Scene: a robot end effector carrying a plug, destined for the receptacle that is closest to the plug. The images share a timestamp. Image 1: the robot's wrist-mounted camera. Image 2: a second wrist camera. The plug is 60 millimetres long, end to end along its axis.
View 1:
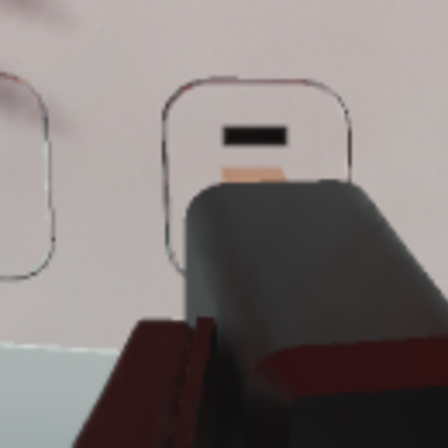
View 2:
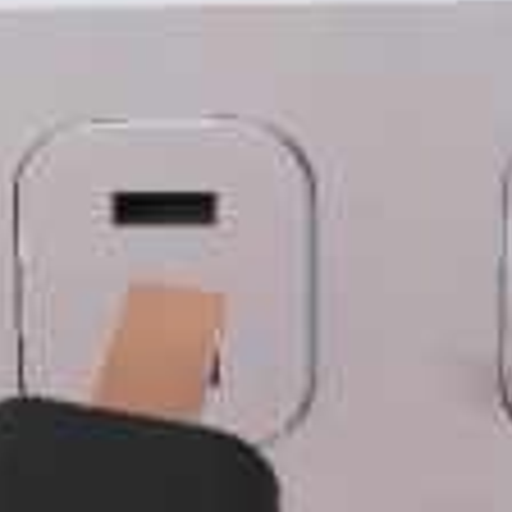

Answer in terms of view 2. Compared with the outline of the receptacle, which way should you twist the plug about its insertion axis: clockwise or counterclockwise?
Twist it counterclockwise.
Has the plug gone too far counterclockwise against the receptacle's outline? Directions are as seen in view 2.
No
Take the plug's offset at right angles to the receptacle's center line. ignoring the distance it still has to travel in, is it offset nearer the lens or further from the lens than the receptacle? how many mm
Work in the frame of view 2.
nearer the lens, 0.9 mm
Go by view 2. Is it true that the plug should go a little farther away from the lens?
Yes
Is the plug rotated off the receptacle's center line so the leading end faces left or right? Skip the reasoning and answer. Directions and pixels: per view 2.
right
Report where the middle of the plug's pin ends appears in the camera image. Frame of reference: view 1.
(249, 226)
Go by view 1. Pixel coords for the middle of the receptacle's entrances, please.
(257, 187)
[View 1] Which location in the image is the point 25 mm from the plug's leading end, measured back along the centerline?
(289, 313)
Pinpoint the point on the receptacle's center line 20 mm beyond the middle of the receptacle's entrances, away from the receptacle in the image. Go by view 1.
(241, 246)
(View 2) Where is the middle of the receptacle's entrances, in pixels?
(166, 290)
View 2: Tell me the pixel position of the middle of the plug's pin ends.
(176, 379)
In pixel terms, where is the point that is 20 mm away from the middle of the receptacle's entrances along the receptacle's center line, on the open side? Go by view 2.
(185, 482)
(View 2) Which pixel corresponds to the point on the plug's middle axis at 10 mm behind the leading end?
(149, 481)
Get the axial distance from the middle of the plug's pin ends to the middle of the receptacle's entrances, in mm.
11.2
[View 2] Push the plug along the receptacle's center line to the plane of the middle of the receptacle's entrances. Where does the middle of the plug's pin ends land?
(165, 279)
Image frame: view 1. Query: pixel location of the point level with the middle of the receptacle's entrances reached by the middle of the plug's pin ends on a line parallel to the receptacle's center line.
(257, 194)
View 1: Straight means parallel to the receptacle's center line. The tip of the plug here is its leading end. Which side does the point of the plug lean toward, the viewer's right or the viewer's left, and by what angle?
The viewer's left, 12.7°
